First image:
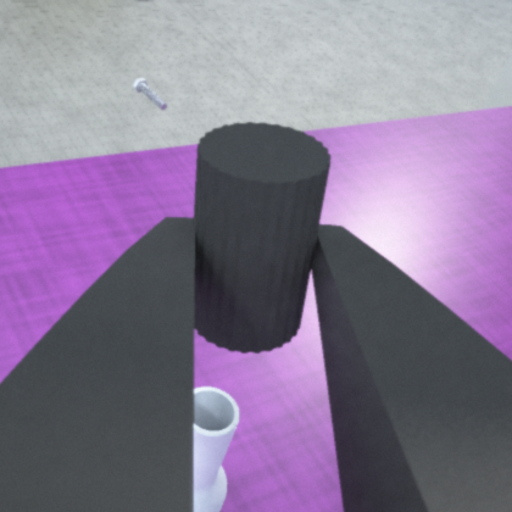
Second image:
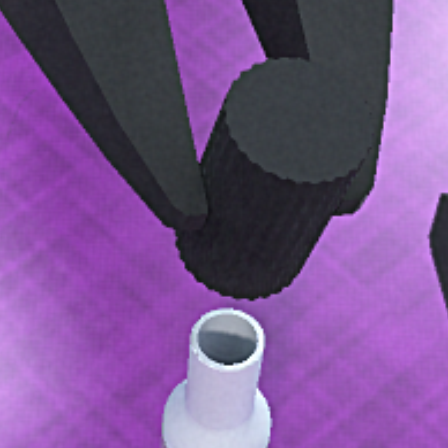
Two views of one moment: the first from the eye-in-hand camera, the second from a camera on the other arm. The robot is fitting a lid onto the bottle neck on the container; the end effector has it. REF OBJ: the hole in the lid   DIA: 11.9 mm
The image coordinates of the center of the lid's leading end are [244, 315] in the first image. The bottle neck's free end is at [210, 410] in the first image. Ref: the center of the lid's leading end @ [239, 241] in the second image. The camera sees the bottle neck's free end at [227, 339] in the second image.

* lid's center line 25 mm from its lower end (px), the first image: [262, 170]
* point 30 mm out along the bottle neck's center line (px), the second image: [243, 217]
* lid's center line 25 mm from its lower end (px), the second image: [292, 133]
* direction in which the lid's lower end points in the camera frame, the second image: [-0.13, 0.45, 0.88]
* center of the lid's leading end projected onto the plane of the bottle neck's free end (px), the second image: [226, 340]
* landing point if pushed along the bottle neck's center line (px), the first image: [211, 409]

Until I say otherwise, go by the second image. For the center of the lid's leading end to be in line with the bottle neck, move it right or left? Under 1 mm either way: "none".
none

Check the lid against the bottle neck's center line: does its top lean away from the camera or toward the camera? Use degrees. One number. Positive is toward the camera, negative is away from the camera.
3

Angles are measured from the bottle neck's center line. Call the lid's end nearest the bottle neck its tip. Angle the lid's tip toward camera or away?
toward

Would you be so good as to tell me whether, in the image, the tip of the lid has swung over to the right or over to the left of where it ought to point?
It has swung 10° over to the left.

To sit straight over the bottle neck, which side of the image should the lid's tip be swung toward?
Right

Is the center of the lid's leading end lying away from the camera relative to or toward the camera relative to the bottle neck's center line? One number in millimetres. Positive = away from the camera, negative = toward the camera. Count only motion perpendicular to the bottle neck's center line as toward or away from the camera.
0
